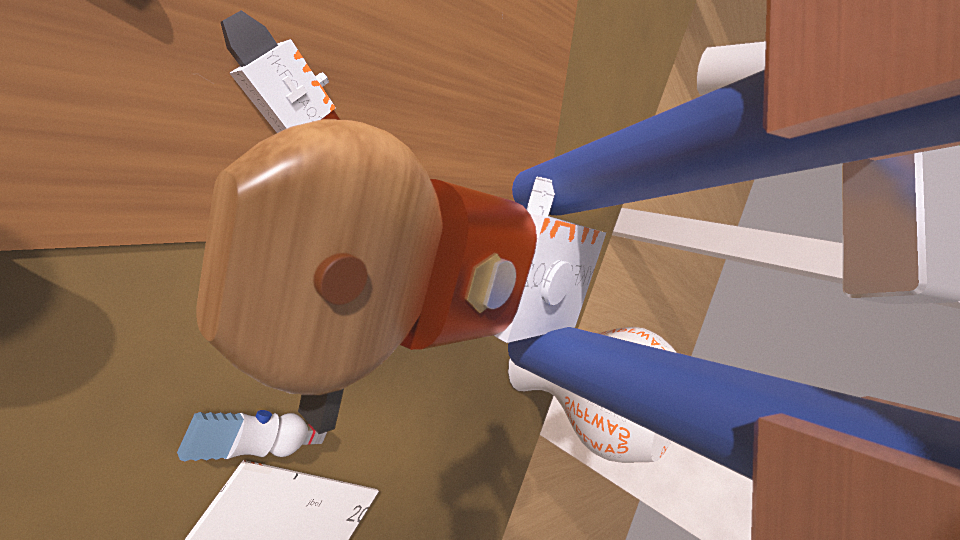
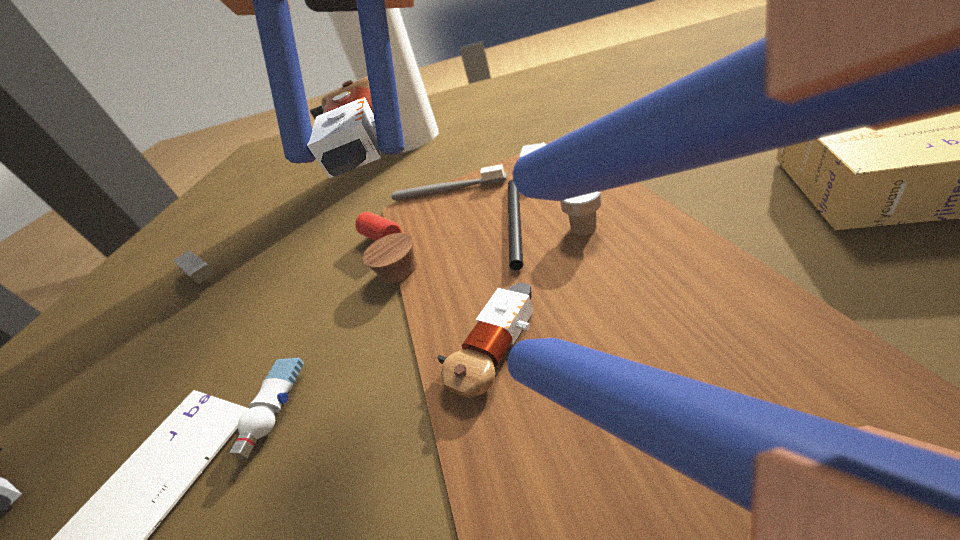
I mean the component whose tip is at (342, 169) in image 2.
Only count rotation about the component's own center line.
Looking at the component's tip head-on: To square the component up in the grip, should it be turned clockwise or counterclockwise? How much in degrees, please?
17° clockwise
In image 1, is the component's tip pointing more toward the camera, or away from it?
away
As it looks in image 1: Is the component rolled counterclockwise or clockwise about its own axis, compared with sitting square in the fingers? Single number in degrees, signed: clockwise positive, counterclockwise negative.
17
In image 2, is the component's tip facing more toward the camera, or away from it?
toward
